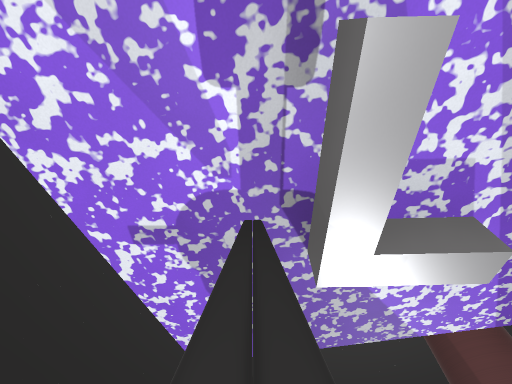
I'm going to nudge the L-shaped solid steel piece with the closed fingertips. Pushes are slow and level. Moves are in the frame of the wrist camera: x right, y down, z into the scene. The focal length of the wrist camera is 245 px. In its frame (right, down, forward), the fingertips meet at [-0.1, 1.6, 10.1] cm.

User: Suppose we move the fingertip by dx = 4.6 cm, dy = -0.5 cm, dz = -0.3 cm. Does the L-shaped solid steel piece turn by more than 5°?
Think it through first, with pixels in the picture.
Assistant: The push goes from [252, 229] to [367, 218].
In the picture, it goes mostly right.
The center of mass is at [380, 209]. Projected to the push's height, it's at [384, 215].
The push's line passes through the center of mass.
Pushing right, through the center of mass, slides it with almost no turn.
Answer: No.

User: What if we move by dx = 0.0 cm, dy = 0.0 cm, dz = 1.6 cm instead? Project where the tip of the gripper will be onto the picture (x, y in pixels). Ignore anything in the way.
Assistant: [253, 224]
